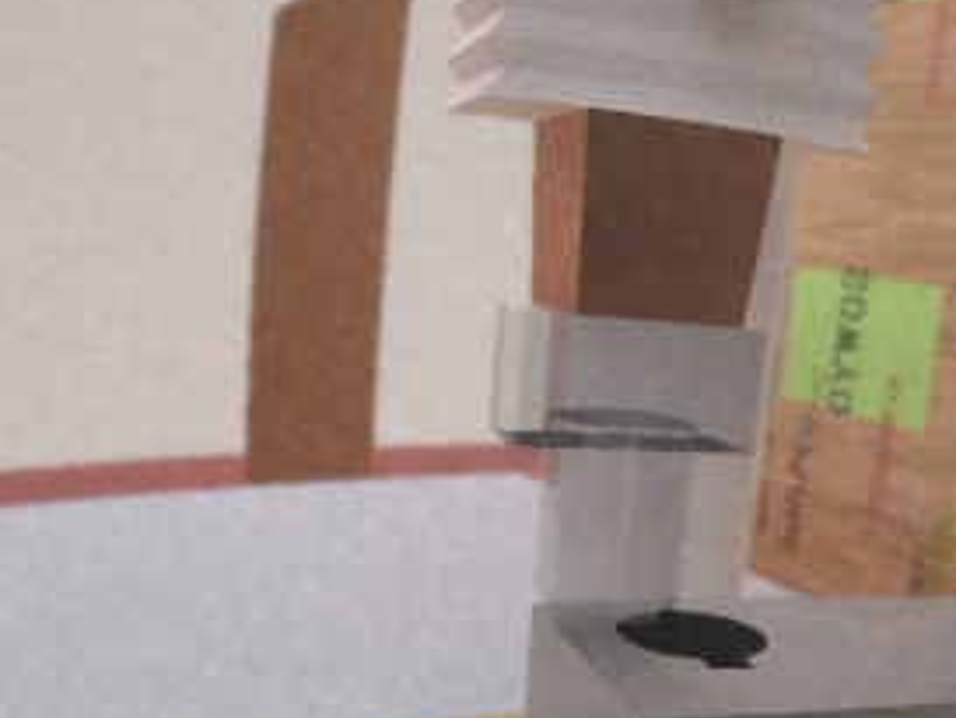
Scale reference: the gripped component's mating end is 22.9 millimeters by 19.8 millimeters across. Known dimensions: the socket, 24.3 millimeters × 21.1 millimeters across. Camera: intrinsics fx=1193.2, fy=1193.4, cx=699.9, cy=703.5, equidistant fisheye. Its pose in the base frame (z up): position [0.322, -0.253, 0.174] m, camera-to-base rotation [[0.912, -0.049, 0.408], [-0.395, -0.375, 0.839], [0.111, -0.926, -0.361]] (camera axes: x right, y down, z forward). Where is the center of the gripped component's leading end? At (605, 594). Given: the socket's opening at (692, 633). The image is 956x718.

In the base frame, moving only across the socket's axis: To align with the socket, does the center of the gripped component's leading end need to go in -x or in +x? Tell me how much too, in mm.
10 mm +x

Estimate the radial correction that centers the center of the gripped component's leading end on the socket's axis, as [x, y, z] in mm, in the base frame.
[10.5, -6.9, 0.0]

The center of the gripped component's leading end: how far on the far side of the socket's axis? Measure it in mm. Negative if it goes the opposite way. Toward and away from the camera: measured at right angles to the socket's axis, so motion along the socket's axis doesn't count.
2

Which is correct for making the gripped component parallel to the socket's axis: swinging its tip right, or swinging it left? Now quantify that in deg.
0°

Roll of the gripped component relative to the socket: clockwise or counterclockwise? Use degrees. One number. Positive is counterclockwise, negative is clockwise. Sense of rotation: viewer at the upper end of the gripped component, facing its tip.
0

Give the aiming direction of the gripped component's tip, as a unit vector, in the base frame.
[0.00, 0.00, -1.00]

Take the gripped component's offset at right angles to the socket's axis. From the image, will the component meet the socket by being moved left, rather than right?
No
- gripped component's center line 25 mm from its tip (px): (623, 414)
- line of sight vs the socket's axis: 72°
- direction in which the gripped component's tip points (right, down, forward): [-0.11, 0.93, 0.36]

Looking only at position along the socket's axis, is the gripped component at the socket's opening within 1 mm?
no
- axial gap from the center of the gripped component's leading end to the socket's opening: 4 mm
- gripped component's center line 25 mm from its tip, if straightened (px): (623, 414)
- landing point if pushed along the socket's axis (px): (603, 619)
